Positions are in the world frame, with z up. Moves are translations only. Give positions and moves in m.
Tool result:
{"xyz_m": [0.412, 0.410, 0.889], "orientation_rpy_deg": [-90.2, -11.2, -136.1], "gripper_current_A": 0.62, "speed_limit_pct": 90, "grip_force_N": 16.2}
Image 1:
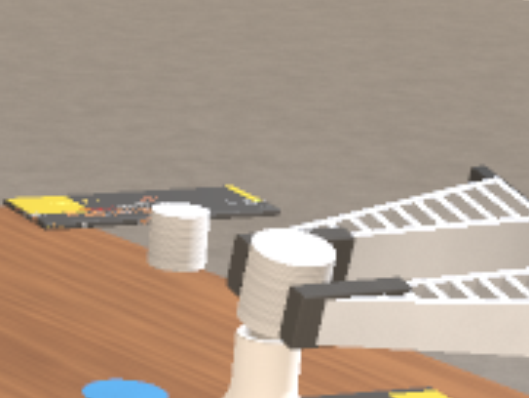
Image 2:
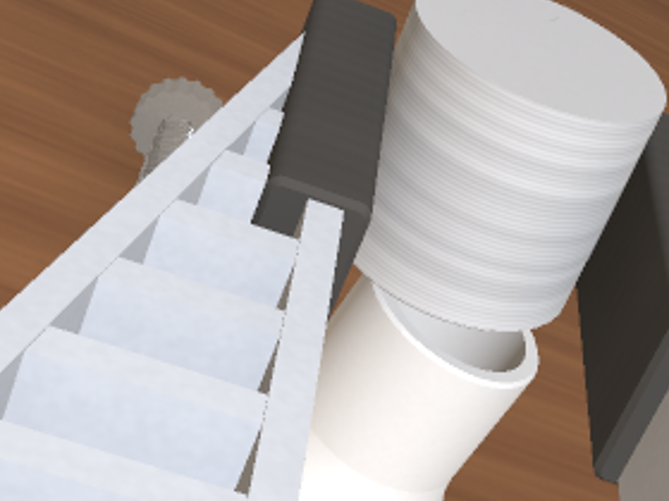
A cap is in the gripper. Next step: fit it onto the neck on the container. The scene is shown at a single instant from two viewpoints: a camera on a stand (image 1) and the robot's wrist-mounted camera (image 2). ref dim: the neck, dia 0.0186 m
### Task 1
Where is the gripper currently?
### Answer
[0.412, 0.410, 0.889]
